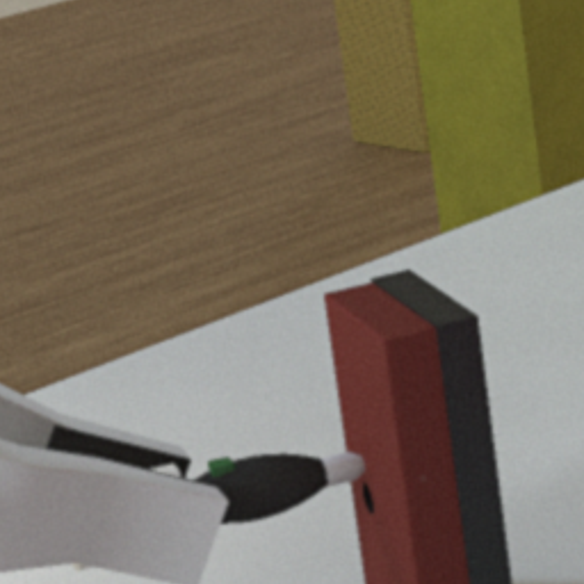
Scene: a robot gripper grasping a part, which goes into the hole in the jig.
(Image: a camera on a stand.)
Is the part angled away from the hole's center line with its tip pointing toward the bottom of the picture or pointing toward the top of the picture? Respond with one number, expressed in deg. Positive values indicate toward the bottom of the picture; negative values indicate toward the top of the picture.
2
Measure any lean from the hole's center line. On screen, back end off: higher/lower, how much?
Higher, 2°
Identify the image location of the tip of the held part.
(361, 463)
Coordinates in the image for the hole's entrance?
(368, 498)
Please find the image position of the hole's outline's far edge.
(363, 499)
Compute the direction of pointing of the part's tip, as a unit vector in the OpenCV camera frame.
[0.94, -0.17, 0.31]
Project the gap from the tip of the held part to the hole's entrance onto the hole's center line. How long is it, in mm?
0.2 mm
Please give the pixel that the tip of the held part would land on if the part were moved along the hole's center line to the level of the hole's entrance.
(362, 463)
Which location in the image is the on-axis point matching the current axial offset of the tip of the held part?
(367, 498)
